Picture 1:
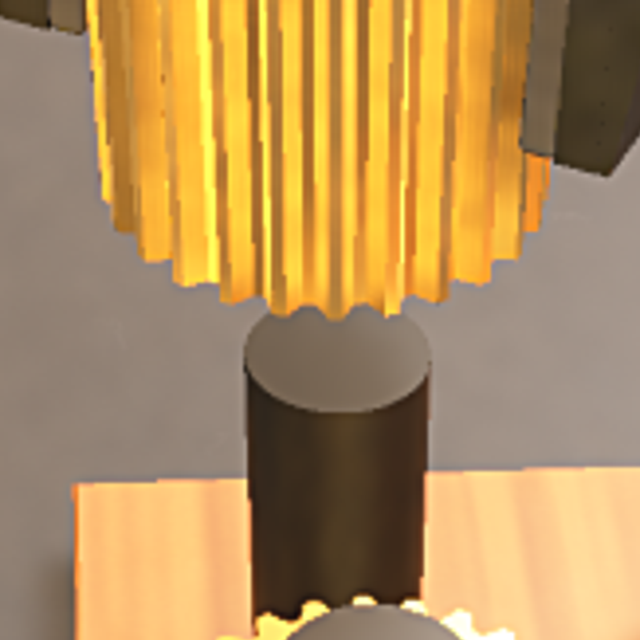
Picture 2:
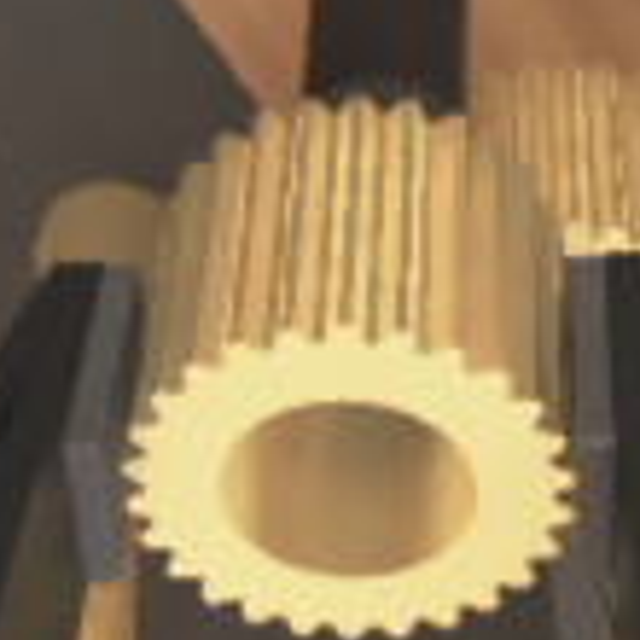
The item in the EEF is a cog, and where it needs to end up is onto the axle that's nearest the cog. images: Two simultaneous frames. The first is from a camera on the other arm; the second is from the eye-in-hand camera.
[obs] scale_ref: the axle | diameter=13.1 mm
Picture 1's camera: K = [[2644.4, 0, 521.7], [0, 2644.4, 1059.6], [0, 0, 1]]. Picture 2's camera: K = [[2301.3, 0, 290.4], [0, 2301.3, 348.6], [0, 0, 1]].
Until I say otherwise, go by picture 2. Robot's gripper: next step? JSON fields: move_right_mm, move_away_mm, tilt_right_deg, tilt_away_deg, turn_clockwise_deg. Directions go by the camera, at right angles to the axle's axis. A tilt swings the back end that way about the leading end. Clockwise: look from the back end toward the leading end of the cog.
{"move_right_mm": 1.1, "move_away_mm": 0.3, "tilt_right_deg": 0, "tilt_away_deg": 0, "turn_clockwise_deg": 0}
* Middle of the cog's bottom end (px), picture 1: (325, 180)
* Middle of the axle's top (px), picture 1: (337, 352)
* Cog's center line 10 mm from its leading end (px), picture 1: (325, 42)
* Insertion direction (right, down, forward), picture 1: [-0.06, 0.61, 0.79]
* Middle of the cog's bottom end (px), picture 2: (361, 258)
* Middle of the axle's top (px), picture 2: (381, 147)
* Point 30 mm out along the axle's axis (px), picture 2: (367, 424)
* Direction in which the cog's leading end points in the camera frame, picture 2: [0.06, -0.68, 0.73]
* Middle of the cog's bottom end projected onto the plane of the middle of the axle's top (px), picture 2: (367, 143)
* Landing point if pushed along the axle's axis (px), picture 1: (326, 345)
